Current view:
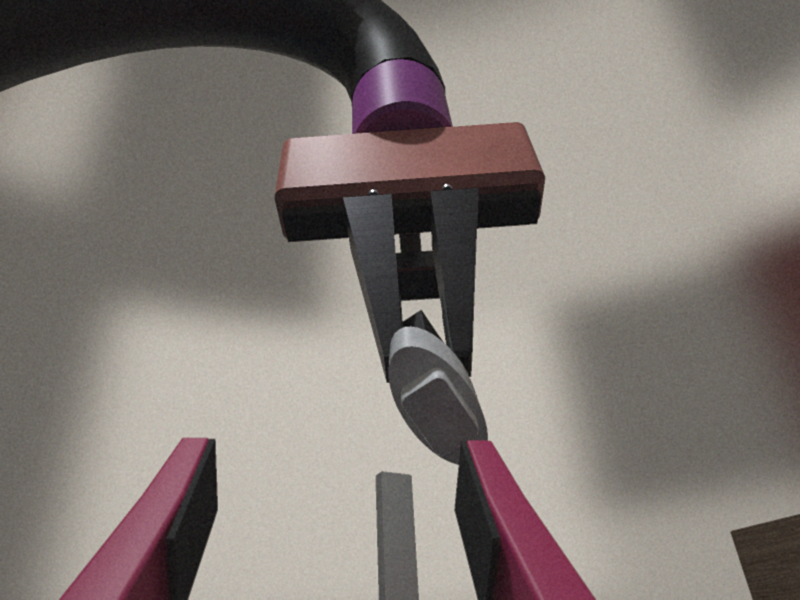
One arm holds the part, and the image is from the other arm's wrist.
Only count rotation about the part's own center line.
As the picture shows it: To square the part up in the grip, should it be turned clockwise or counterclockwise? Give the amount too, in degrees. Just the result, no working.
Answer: 30° clockwise
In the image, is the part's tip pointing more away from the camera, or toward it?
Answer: Toward
